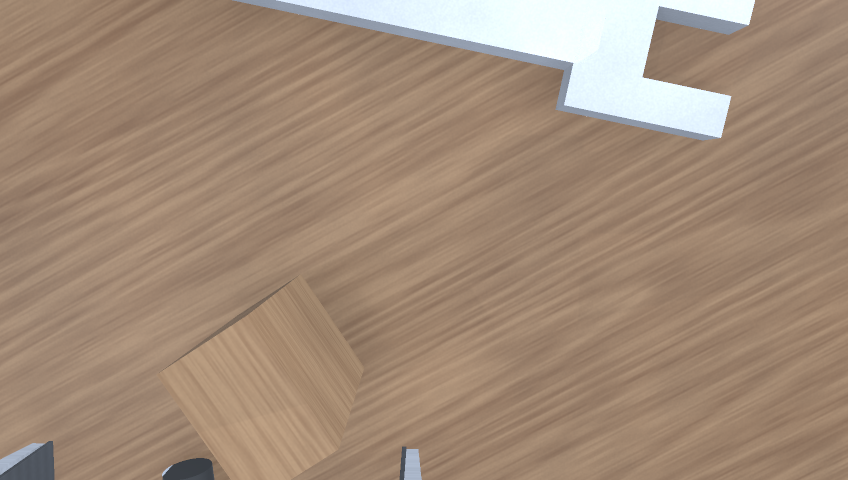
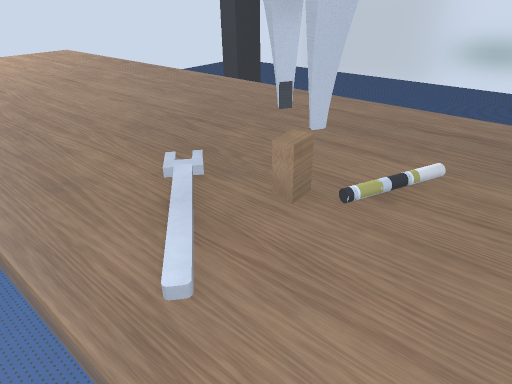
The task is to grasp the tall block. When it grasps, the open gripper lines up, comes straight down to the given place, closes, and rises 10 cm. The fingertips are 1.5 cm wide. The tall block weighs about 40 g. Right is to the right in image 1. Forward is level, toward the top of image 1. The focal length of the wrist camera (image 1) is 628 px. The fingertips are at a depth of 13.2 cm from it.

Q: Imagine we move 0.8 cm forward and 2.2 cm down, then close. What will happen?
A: It's held firmly, and lifts cleanly.

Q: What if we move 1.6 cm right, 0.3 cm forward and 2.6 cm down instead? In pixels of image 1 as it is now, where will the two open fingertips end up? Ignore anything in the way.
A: (177, 412) and (467, 417)

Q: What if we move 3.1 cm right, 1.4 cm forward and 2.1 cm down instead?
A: (229, 377) and (532, 382)
